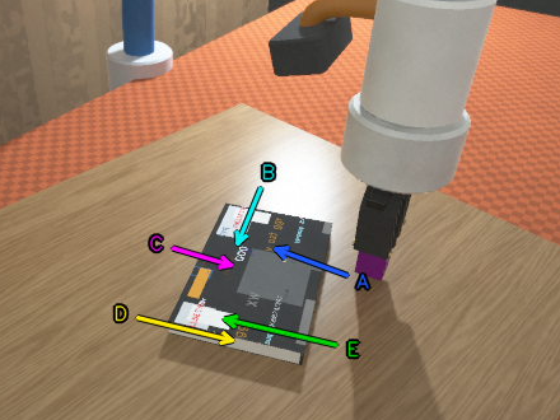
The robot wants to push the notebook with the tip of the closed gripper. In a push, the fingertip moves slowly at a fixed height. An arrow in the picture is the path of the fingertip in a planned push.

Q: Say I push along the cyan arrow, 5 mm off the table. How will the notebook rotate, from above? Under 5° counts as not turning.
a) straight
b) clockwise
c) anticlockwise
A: c
